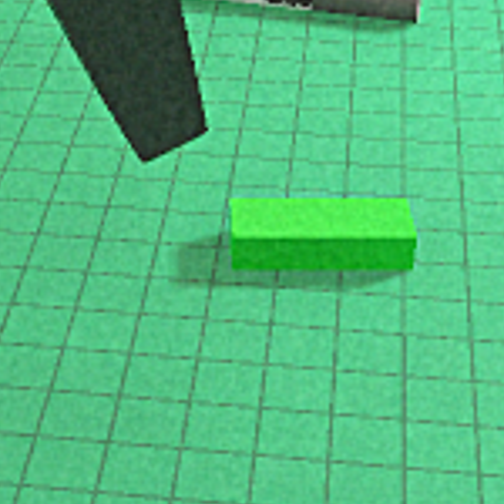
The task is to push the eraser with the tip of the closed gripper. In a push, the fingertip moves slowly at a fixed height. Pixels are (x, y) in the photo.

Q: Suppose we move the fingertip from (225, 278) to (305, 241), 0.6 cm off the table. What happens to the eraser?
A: It slides, and turns clockwise by about 30° (seen from above).
